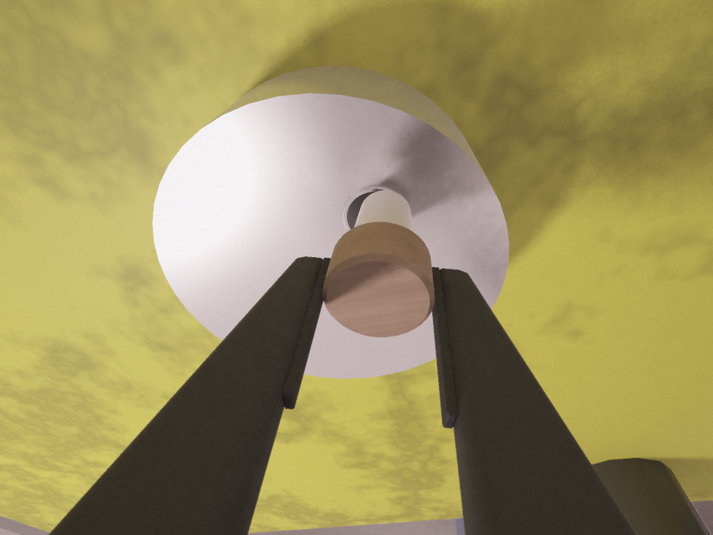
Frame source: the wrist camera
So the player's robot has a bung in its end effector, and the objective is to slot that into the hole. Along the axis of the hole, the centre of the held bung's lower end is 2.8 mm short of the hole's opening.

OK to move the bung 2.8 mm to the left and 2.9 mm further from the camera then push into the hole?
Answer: Not yet. Tilt the bung's rear end 3 degrees to the right, pivoting on its tip. Then make that move, and slide it straight in.

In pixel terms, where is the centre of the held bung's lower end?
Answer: [385, 213]

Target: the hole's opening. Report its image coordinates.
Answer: [375, 217]

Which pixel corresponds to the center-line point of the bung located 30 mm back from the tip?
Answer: [378, 284]

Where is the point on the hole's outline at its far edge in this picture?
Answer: [375, 241]

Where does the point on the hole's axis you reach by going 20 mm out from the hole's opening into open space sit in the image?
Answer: [373, 260]

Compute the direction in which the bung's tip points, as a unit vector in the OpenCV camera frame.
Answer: [0.11, -0.60, 0.79]

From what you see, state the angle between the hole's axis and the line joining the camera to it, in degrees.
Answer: 31 degrees

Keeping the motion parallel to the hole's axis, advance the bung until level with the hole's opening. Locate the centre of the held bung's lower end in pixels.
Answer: [385, 208]

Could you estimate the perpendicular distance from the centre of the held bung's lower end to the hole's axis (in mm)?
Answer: 4.0 mm
